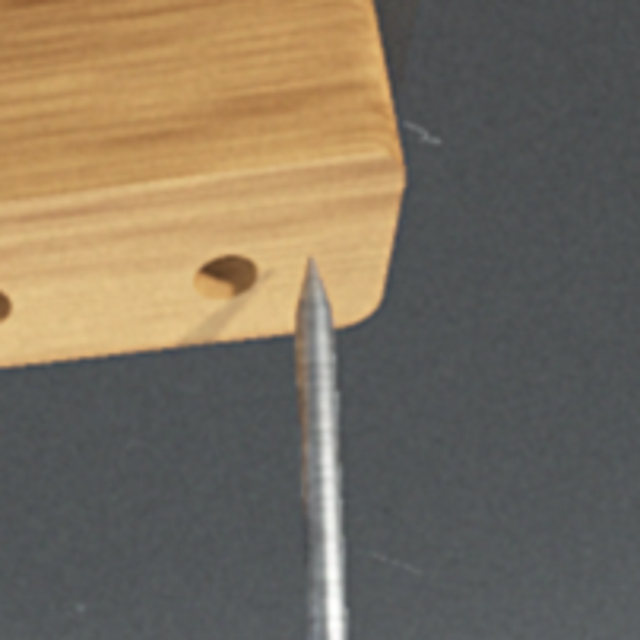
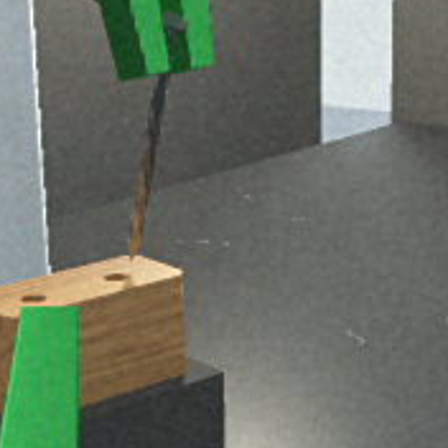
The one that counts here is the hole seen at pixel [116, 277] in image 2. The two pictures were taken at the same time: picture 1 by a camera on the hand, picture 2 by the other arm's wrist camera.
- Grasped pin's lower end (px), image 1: [311, 257]
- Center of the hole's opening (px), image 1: [225, 277]
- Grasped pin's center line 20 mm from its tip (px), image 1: [320, 473]
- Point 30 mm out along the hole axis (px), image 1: [258, 550]
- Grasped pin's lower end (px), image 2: [131, 260]
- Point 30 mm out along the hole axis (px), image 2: [109, 158]
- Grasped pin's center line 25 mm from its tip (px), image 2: [145, 176]
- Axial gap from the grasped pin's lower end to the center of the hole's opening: 2 mm
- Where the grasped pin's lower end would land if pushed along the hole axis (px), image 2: [131, 267]
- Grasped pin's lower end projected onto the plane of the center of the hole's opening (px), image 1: [308, 240]
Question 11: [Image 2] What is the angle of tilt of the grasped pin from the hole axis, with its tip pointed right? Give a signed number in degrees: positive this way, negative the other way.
-10
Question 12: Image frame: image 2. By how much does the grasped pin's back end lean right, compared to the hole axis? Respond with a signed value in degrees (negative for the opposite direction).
10
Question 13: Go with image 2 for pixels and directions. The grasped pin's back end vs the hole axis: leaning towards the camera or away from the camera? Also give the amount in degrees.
19 degrees towards
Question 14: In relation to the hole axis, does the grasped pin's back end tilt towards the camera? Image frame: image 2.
Yes
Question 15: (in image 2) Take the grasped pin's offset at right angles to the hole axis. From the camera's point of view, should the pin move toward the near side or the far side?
Toward the near side.
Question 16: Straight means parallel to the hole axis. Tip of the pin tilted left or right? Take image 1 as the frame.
Right
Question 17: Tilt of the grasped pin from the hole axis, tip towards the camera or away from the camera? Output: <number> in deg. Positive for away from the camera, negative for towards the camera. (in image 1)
-20
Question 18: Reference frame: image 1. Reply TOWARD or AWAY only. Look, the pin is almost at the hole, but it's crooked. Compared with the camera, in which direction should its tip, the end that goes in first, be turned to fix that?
AWAY
